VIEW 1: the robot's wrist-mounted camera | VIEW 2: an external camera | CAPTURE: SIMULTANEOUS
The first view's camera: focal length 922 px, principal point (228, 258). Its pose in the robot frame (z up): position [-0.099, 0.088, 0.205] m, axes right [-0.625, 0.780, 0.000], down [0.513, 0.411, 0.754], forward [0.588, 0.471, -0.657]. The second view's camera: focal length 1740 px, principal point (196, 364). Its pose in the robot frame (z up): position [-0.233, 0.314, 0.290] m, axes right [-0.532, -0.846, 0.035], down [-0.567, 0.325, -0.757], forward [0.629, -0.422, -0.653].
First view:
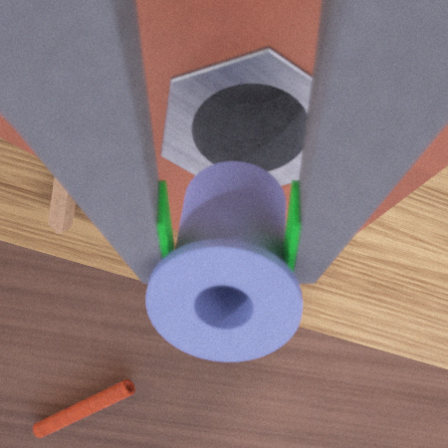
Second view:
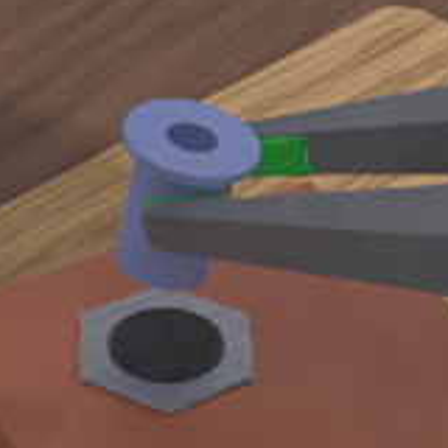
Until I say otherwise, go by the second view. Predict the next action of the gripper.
Swing the held part's rear end 9.6° left, pivoting on its leading end. Move the held part 3.8 mm toward the camera. Then push it straight in.
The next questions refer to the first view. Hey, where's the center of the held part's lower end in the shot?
(235, 203)
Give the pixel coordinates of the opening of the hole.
(250, 130)
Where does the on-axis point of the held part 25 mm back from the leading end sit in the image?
(225, 290)
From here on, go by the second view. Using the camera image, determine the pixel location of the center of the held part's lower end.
(163, 260)
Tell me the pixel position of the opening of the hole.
(166, 344)
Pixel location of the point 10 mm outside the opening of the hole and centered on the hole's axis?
(167, 306)
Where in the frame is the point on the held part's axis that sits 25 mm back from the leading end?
(188, 155)
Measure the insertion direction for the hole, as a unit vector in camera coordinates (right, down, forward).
[-0.04, 0.76, 0.65]
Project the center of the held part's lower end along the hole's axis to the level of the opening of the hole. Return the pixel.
(161, 332)
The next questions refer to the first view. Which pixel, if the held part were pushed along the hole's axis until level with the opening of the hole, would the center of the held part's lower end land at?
(234, 139)
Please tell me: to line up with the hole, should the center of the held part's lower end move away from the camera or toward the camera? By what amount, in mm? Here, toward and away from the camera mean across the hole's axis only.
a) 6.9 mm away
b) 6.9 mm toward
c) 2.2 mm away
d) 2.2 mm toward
d
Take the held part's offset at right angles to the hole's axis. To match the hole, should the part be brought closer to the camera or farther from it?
Closer
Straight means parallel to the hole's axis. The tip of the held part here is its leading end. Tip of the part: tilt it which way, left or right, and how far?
3.9° to the left
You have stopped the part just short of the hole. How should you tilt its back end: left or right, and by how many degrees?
Right, 3.9°
